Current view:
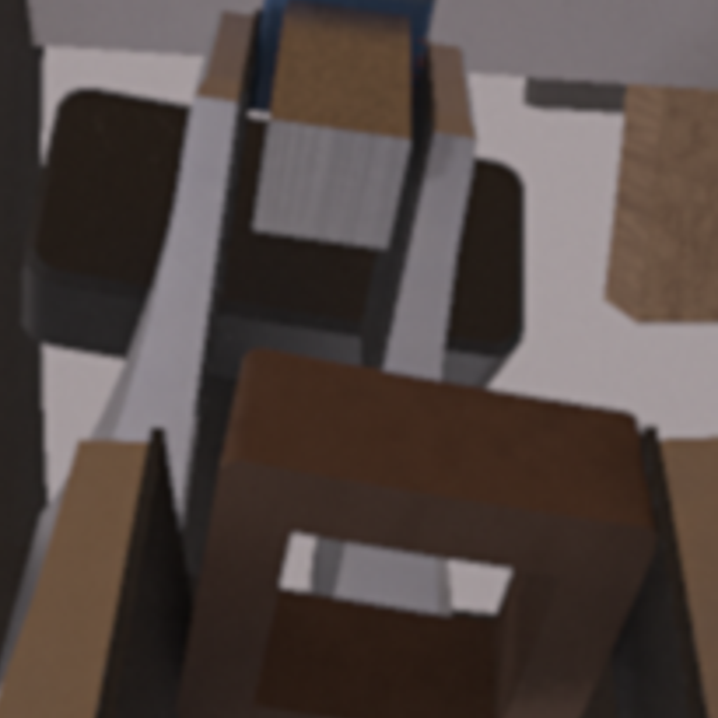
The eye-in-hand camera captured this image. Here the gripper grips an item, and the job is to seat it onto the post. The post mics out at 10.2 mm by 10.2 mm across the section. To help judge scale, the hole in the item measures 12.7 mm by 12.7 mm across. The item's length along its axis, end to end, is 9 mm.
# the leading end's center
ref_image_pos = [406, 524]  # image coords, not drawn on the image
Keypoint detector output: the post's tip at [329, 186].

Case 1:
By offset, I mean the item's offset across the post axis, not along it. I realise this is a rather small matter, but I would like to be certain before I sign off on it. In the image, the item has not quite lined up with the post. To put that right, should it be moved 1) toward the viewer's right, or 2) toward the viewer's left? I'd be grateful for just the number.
2
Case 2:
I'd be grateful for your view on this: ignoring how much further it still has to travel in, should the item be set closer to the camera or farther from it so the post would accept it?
farther
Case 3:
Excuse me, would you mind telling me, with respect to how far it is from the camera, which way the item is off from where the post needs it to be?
Too near the camera
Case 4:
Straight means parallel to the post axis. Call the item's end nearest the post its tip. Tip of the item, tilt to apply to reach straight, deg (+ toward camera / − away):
8.1°
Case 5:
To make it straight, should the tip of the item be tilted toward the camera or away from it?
The tip should be tilted 8.1° toward the camera.
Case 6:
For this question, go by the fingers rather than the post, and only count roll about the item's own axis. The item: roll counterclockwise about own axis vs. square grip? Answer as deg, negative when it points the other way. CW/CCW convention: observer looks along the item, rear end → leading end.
-11.7
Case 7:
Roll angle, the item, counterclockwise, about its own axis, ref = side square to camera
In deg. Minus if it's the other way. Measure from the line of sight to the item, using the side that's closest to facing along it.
-10.1
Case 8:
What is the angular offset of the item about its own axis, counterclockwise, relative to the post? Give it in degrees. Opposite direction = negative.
-1.2
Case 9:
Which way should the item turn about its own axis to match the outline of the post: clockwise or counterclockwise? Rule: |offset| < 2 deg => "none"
none
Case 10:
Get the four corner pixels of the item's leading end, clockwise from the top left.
[246, 341], [643, 409], [538, 672], [196, 617]
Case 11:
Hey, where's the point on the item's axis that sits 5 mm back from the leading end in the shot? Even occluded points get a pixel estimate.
[403, 589]
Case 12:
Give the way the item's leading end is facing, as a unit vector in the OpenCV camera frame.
[0.10, -0.40, 0.91]
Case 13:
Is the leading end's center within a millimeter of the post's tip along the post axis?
No
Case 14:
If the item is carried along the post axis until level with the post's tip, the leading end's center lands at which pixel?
[409, 158]
